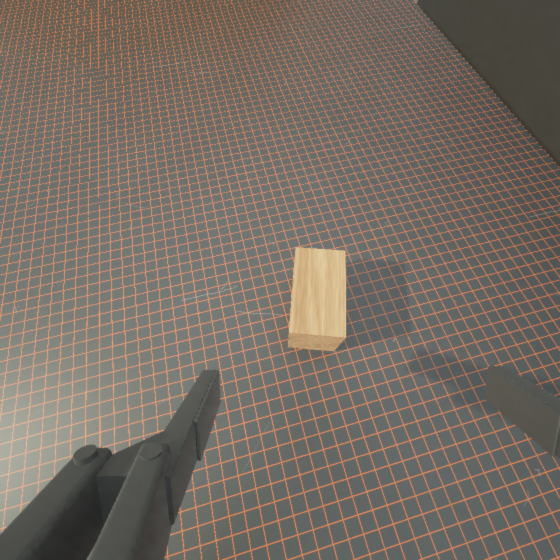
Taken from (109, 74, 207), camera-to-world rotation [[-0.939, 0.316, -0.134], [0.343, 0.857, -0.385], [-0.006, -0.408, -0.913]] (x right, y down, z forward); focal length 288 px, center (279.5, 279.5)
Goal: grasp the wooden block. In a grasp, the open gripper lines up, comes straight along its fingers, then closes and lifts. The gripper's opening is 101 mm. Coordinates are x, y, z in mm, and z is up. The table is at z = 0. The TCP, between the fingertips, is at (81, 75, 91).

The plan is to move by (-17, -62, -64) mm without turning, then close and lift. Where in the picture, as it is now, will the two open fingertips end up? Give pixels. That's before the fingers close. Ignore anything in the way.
(238, 291) and (388, 289)

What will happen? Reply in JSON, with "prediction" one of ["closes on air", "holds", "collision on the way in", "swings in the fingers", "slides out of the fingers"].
{"prediction": "holds"}

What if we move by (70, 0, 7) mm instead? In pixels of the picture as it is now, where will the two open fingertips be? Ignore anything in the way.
(10, 462) and (319, 458)

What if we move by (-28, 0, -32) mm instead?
(287, 369) and (491, 366)

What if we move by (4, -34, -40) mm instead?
(210, 333) and (394, 330)

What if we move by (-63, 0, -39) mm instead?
(347, 348) and (537, 345)

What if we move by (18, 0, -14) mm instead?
(185, 403) and (428, 400)

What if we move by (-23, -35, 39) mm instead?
(237, 237) and (559, 233)

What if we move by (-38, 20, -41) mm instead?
(320, 403) and (522, 401)
